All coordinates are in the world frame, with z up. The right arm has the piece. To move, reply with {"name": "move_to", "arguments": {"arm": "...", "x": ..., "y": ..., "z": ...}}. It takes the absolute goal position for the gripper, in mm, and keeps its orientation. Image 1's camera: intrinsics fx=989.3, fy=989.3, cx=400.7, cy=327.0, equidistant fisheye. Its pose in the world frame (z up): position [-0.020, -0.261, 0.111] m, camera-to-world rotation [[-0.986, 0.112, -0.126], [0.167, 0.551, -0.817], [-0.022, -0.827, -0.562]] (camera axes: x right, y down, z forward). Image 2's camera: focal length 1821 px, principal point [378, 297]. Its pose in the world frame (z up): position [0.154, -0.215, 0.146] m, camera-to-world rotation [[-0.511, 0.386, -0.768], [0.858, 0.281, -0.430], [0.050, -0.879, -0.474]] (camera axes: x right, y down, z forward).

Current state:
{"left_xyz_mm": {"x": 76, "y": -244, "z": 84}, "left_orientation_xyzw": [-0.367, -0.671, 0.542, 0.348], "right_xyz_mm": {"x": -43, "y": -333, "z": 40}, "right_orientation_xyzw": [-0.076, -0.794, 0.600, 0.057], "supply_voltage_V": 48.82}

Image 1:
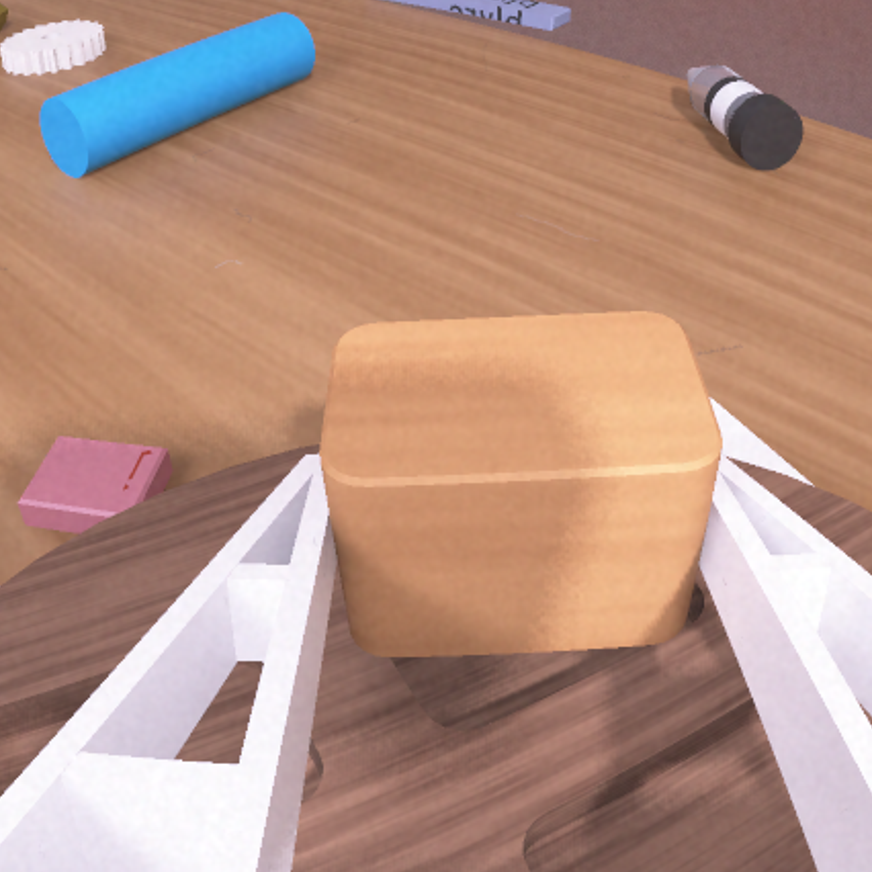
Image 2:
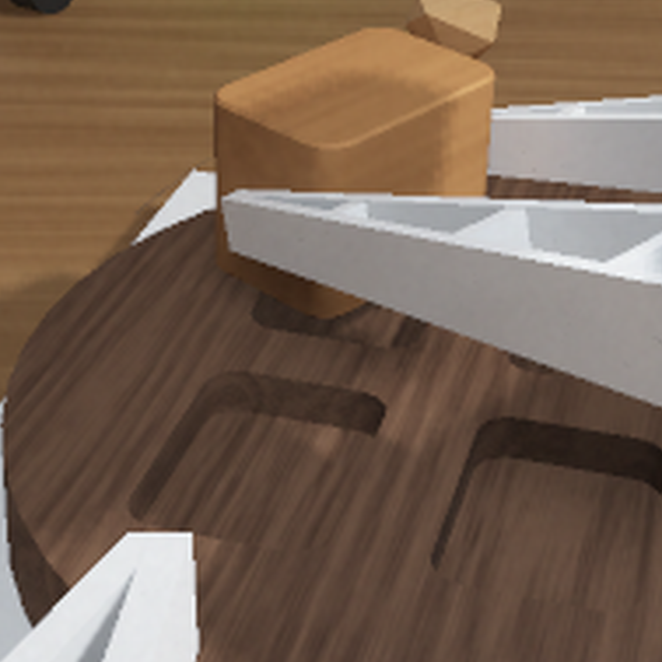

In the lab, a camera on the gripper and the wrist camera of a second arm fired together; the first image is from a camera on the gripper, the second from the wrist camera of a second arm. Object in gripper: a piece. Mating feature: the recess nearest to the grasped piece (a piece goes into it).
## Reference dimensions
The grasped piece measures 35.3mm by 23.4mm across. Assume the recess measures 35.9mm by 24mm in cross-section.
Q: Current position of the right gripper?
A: {"x": -43, "y": -333, "z": 40}
